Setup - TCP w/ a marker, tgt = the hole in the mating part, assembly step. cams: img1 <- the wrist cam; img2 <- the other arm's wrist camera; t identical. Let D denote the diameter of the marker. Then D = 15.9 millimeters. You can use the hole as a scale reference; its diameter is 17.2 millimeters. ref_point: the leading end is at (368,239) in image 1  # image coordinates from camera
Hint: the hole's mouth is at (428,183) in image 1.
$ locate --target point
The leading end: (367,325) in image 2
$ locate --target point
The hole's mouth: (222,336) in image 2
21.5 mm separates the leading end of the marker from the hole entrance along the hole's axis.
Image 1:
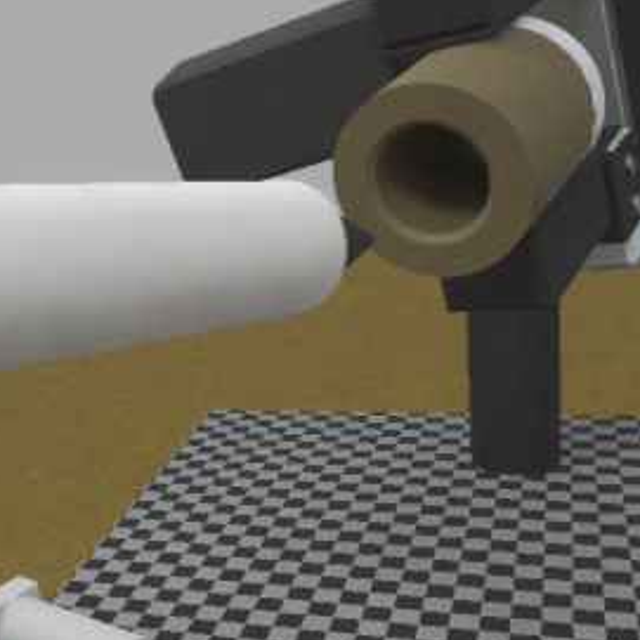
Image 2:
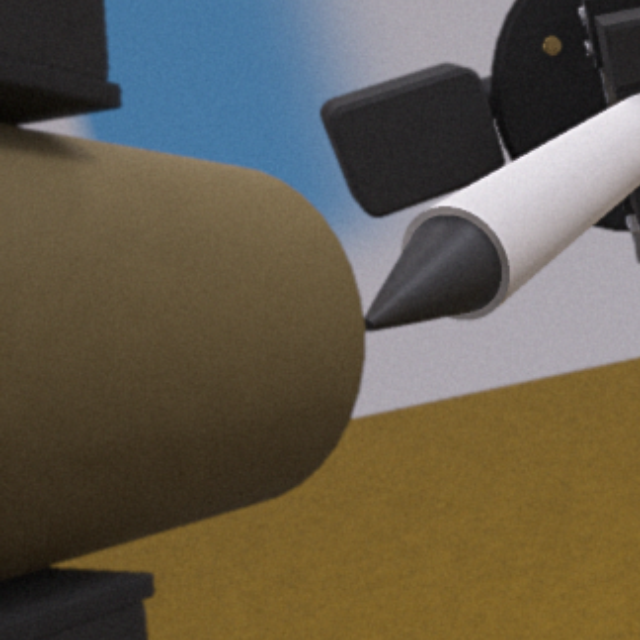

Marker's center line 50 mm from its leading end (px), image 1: (131,263)
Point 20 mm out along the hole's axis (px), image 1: (372,237)

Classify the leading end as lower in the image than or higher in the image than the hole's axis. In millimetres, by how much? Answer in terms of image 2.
Higher, 0.3 mm

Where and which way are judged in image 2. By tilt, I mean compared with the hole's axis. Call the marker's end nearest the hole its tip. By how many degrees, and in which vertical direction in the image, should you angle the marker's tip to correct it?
21° up

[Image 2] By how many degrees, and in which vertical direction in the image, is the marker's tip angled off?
21° down
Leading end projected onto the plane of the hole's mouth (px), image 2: (220,333)
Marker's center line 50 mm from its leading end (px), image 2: (538,205)

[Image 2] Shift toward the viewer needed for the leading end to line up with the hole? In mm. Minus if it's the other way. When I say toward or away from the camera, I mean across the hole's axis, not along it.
+0.2
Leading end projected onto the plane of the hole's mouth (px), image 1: (429,181)
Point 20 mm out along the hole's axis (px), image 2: (360,329)

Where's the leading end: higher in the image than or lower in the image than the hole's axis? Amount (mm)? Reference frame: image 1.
Higher, 0.4 mm

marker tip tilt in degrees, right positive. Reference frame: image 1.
8

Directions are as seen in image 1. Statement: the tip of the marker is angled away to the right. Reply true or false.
true
